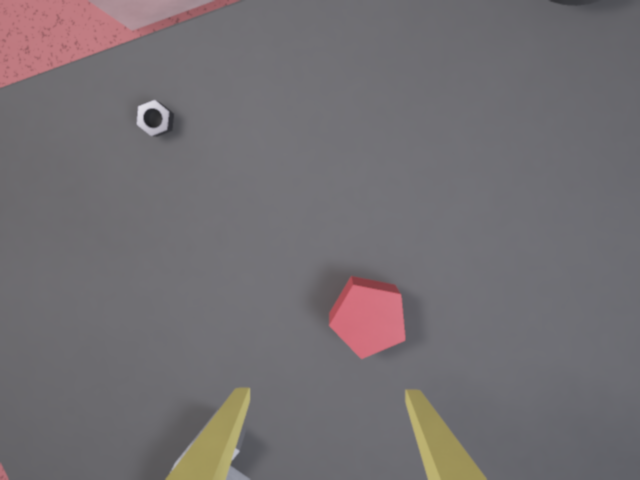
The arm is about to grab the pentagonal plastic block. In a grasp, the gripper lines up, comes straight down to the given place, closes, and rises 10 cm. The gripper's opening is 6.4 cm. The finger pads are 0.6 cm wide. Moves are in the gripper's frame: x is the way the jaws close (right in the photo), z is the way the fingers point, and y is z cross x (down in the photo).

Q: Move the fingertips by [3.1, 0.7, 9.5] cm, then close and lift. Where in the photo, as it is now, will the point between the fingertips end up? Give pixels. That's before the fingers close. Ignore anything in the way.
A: [377, 326]

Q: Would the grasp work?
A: No

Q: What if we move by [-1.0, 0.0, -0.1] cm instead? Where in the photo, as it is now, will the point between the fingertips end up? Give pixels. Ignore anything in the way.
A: [302, 394]
